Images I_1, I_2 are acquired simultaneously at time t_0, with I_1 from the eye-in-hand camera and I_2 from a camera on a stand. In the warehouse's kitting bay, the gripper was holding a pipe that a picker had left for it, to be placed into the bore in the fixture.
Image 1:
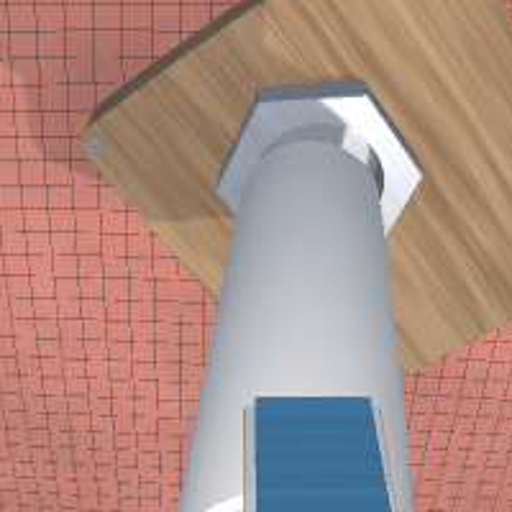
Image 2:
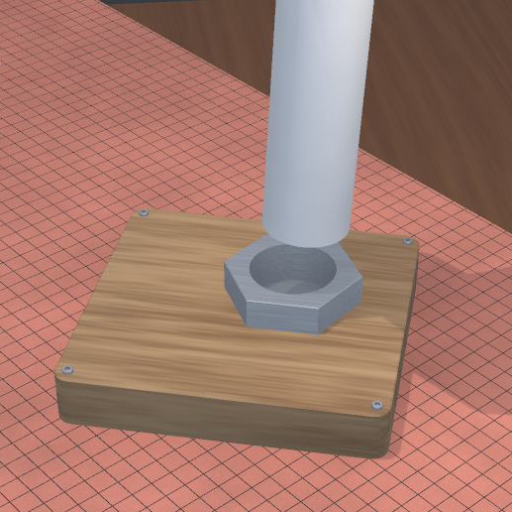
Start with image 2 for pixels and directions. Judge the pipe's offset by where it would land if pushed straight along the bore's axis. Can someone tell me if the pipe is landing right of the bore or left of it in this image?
It's landing right of it.

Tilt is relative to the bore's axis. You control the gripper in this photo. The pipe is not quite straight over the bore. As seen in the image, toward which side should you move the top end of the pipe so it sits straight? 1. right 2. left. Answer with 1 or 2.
2

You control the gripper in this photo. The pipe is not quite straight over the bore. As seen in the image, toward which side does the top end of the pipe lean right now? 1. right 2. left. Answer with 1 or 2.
1
